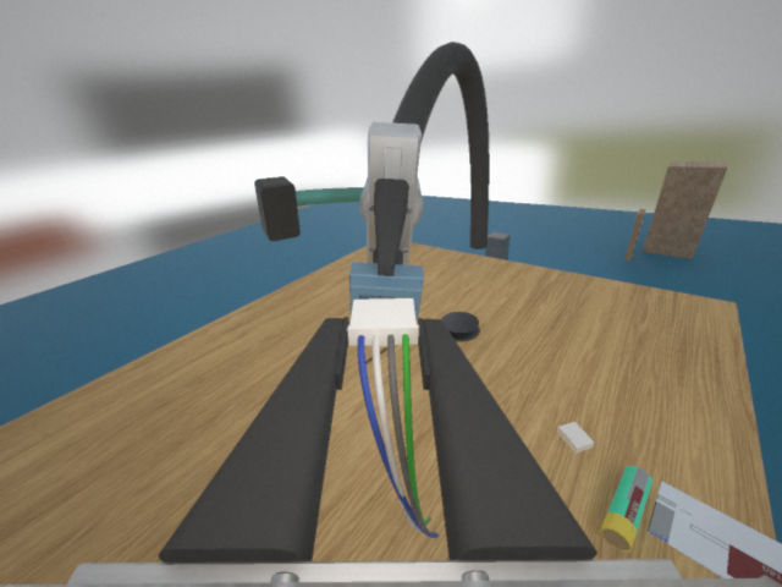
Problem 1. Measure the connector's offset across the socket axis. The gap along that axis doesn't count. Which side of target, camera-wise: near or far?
Near.

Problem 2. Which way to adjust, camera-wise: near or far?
Far.

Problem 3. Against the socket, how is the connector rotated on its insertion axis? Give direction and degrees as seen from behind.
Anticlockwise 4°

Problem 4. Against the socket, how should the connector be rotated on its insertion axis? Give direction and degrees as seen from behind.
Clockwise 4°

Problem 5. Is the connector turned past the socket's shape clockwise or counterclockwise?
counterclockwise
